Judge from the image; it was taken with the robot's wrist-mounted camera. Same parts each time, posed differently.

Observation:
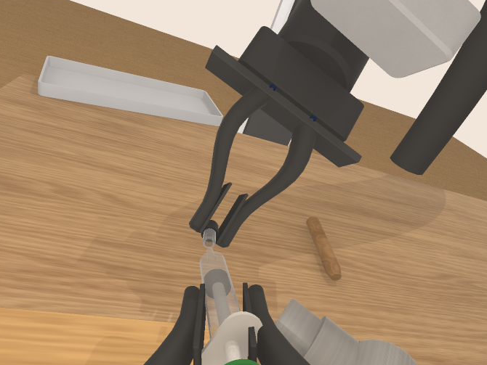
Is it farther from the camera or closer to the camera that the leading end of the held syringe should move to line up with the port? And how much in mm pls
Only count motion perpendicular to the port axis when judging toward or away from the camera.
1 mm closer
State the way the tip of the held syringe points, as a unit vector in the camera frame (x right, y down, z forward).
[-0.15, -0.25, 0.96]
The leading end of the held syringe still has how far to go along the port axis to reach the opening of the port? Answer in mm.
6 mm

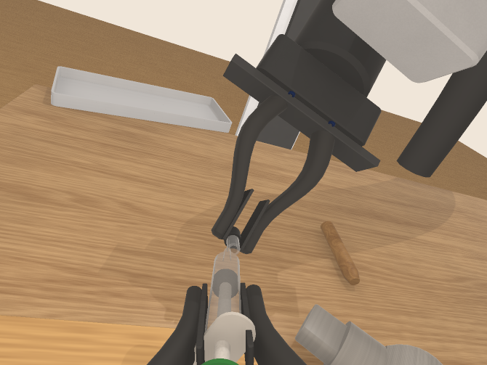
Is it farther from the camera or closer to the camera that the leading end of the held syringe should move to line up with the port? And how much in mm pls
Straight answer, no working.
2 mm farther
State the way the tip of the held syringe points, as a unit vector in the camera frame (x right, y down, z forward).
[0.03, -0.24, 0.97]
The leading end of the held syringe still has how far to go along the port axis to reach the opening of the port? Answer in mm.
5 mm

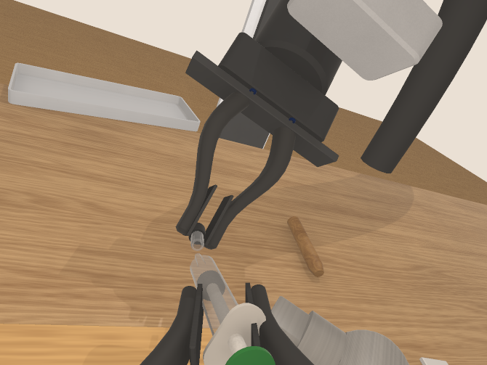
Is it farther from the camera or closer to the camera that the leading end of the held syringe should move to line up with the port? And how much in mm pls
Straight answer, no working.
3 mm closer
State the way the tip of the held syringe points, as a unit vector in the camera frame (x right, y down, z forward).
[-0.26, -0.18, 0.95]
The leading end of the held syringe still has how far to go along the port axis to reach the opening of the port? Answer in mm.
8 mm

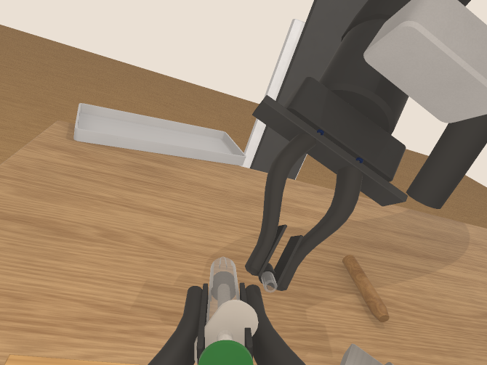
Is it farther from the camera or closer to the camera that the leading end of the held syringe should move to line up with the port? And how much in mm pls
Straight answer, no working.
22 mm farther
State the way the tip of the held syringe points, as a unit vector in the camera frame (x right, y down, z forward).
[-0.02, -0.12, 0.99]
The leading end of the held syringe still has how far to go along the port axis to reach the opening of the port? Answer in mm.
0 mm

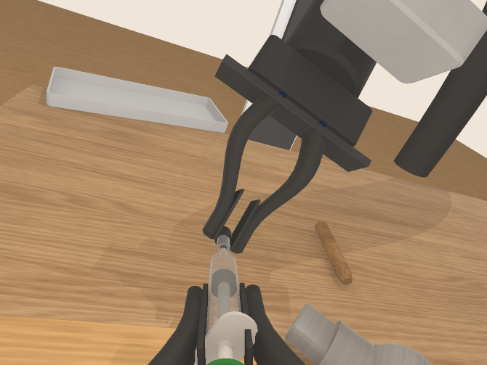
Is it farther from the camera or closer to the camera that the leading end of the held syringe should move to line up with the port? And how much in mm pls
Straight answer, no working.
2 mm farther
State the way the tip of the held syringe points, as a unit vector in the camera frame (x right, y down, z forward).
[-0.02, -0.24, 0.97]
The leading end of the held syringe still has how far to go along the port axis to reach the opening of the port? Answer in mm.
6 mm

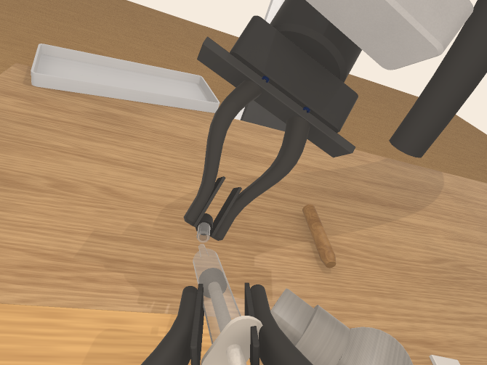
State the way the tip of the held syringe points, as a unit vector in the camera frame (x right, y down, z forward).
[-0.22, -0.30, 0.93]
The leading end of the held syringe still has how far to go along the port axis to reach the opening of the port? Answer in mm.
11 mm

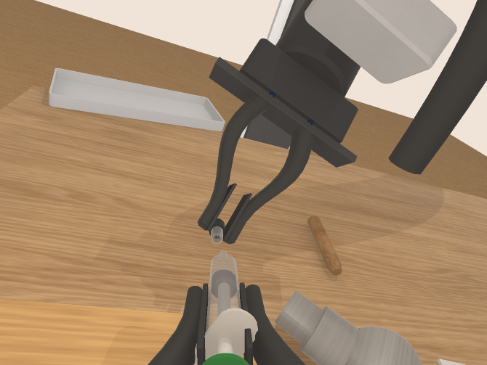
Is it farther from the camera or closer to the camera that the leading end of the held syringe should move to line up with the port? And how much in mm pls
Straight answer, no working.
0 mm
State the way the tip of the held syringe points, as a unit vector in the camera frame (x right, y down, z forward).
[-0.01, -0.21, 0.98]
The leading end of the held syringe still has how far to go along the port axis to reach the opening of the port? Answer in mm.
20 mm
